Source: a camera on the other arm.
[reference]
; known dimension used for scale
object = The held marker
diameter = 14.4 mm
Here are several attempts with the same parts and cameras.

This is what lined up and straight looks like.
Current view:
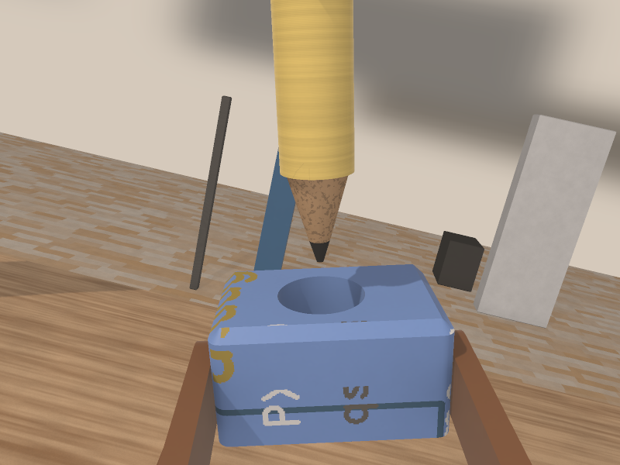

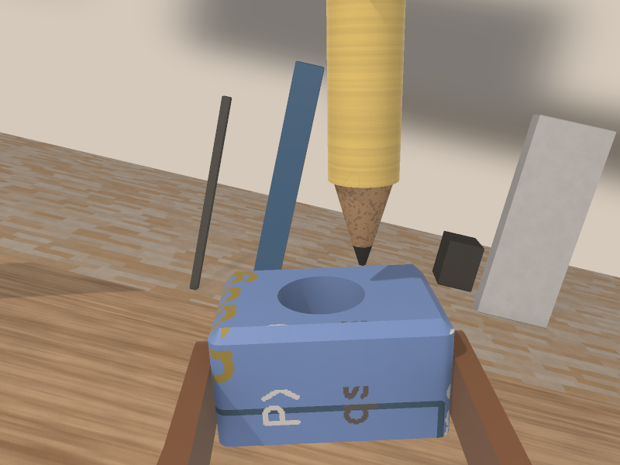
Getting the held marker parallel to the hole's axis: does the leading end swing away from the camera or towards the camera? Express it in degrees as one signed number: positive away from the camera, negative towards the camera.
0
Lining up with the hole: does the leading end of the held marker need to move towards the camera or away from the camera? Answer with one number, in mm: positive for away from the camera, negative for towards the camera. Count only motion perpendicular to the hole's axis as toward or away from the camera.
-5.1
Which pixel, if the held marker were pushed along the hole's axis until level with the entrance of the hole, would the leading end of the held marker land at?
(362, 283)
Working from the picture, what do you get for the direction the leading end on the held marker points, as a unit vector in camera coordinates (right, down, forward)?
[0.02, 0.95, 0.32]

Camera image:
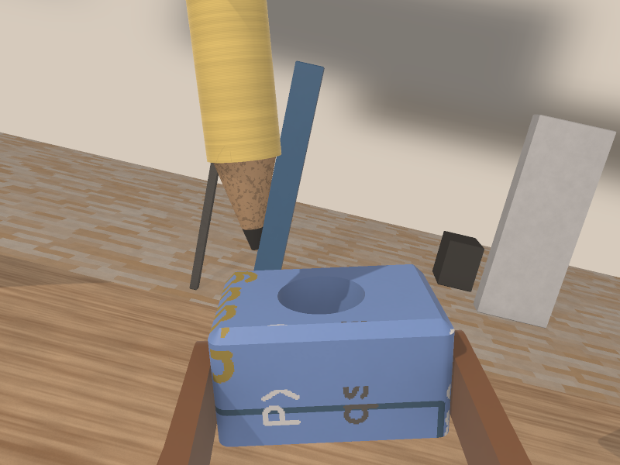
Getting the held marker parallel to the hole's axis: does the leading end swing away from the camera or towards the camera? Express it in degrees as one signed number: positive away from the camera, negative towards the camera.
4
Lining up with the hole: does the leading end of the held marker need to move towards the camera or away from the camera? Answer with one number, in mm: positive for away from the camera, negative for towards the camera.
-0.9
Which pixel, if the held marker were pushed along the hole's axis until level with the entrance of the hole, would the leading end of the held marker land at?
(258, 295)
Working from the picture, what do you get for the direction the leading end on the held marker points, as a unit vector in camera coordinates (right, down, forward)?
[0.08, 0.96, 0.25]

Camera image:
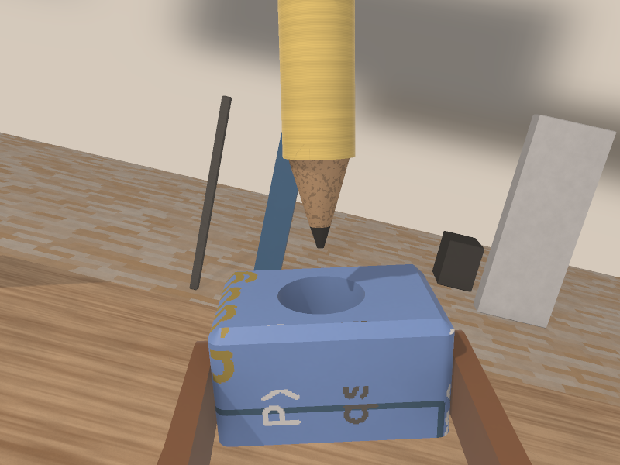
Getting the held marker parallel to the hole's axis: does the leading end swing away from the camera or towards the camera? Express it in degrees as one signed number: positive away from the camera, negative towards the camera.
6
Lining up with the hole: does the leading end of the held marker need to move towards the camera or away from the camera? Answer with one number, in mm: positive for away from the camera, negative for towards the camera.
-2.0
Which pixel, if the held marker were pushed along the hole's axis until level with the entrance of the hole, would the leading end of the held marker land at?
(321, 289)
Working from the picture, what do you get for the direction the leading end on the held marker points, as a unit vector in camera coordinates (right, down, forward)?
[0.02, 0.97, 0.22]

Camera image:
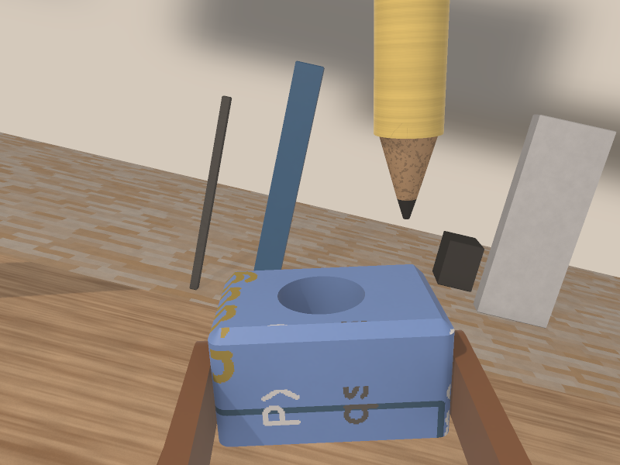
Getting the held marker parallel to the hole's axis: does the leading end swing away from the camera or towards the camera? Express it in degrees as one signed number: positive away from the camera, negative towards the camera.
0
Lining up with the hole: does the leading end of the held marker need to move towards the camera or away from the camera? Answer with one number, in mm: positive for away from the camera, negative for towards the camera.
-12.6
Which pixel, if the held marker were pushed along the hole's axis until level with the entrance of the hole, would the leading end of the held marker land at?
(405, 270)
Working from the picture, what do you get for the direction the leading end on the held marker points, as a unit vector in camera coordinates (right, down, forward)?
[0.04, 0.95, 0.32]

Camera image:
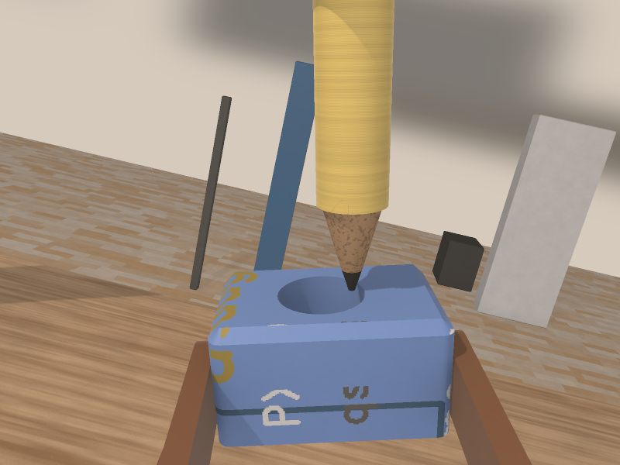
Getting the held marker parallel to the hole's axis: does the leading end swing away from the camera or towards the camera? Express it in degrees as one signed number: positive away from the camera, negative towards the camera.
0
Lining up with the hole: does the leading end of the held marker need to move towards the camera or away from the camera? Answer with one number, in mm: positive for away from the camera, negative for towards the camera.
-1.5
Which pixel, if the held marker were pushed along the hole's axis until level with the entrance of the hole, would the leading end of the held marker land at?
(351, 290)
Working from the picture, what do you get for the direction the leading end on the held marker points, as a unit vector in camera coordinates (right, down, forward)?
[0.02, 0.95, 0.32]

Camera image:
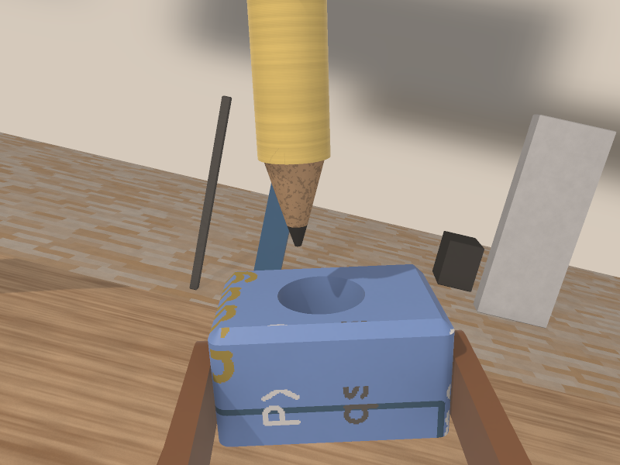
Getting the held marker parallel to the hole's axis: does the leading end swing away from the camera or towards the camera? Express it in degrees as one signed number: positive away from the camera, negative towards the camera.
0
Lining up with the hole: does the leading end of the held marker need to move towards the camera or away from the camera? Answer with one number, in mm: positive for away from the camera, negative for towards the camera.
-3.4
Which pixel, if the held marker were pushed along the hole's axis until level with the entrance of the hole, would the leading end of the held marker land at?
(300, 287)
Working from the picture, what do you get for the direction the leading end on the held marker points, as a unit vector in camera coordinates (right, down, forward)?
[0.04, 0.95, 0.32]

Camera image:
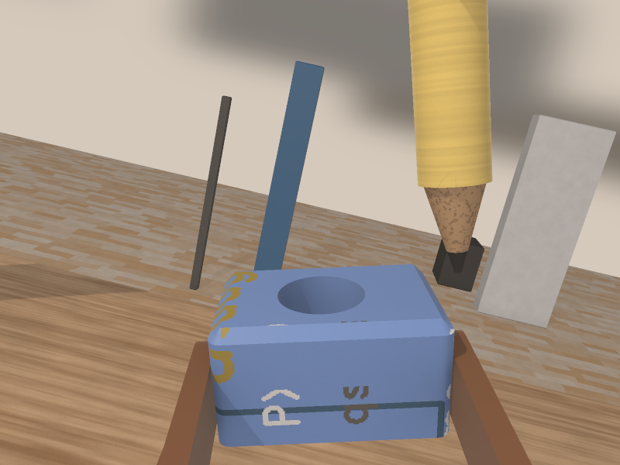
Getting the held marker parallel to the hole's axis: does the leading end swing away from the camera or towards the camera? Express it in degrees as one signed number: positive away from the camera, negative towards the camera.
7
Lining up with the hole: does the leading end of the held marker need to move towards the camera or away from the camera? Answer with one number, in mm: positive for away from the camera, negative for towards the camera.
-4.8
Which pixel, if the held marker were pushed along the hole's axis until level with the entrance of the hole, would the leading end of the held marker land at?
(457, 287)
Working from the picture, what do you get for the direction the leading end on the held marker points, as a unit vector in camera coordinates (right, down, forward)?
[0.09, 0.98, 0.20]
